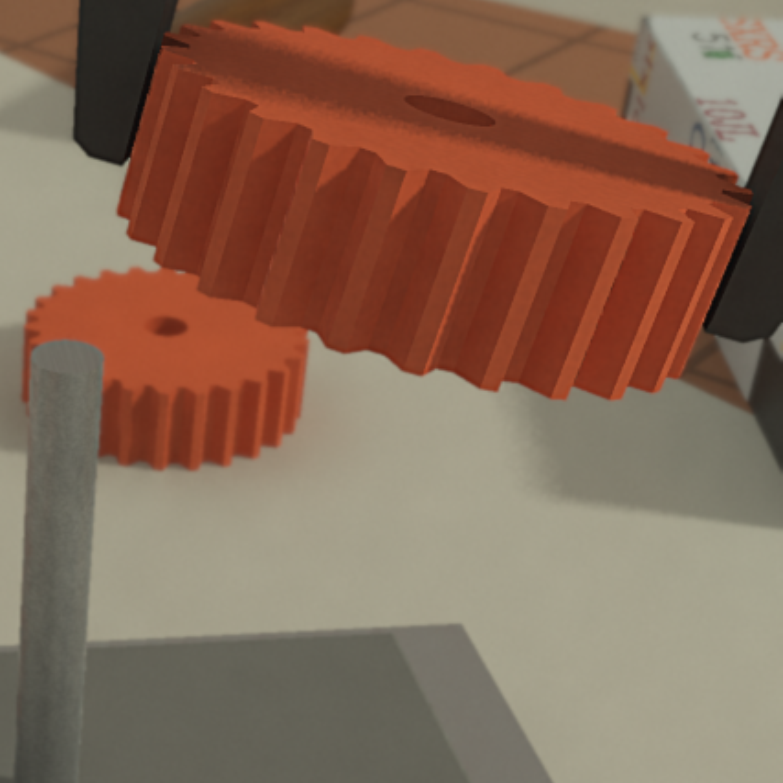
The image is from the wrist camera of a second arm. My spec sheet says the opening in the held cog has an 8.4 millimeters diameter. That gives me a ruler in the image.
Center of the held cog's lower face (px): [393, 273]
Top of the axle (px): [67, 356]
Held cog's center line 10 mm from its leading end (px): [427, 174]
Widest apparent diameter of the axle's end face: 73 px
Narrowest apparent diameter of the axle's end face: 34 px
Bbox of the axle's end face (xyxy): [30, 339, 104, 373]
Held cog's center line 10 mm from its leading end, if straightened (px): [407, 175]
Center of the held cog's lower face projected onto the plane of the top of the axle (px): [366, 459]
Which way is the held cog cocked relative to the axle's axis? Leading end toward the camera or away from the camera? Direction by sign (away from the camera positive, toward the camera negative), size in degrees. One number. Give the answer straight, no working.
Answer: -7
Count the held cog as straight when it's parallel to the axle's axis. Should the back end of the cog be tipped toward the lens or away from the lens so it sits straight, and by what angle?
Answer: Toward the lens, 7°
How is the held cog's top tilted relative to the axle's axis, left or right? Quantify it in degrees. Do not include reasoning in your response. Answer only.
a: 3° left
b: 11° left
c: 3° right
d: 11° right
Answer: d
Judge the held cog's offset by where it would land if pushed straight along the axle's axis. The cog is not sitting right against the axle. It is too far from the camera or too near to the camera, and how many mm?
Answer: Too near to the camera, by 16.9 mm.
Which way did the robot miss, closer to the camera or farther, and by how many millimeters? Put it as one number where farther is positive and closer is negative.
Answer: -16.9 mm
